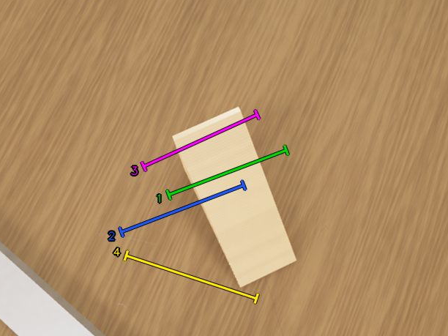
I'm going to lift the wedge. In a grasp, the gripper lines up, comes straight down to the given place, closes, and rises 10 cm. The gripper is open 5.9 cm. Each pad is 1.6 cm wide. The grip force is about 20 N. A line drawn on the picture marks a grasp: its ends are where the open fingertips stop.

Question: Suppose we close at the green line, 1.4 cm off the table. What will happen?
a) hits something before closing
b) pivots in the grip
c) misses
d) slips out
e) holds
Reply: e
